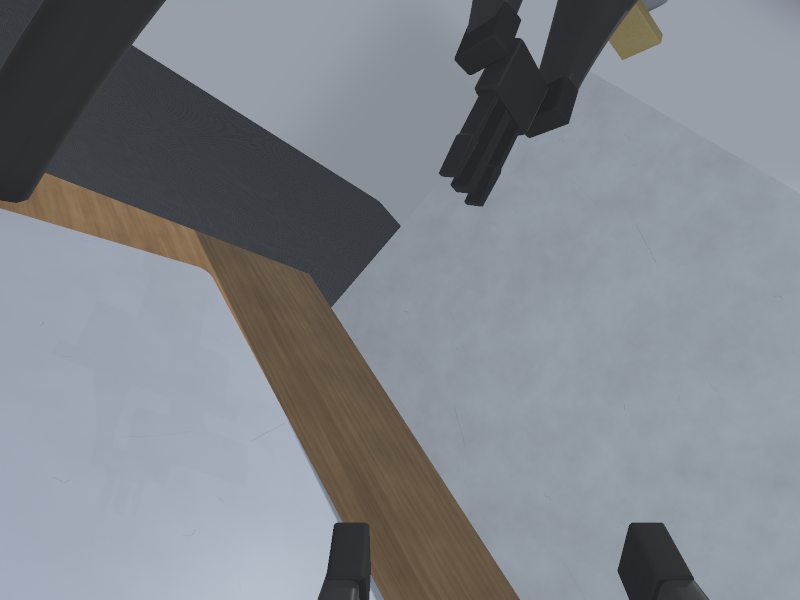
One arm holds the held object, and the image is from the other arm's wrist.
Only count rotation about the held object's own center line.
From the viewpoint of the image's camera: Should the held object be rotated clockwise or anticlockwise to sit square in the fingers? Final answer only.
Anticlockwise
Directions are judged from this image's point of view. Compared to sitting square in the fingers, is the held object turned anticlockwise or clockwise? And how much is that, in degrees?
13.4° clockwise
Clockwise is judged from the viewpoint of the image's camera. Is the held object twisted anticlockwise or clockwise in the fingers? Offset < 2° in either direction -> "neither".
Clockwise
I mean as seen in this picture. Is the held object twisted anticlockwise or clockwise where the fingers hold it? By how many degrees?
13.4° clockwise
